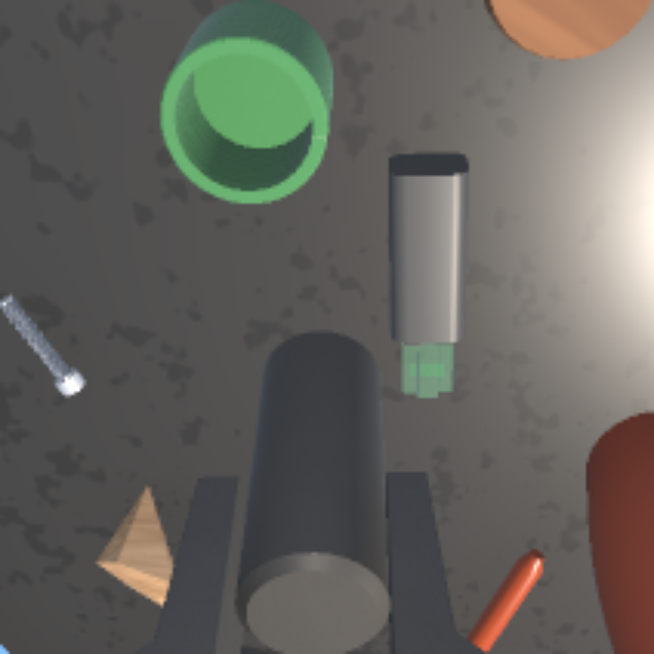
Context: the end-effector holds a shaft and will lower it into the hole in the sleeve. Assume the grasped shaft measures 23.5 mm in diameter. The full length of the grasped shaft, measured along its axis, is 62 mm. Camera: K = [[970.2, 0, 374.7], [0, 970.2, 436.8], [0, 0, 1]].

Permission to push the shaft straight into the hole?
Not yet. Move the shaft 22.6 mm left and 43.1 mm towards the camera. Then slide it straight in.
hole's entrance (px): (243, 125)
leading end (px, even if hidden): (322, 375)
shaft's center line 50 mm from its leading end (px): (314, 557)
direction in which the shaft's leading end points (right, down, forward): [-0.02, -0.63, 0.78]
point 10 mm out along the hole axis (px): (237, 145)
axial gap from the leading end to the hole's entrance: 10.2 mm
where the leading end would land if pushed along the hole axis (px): (324, 348)
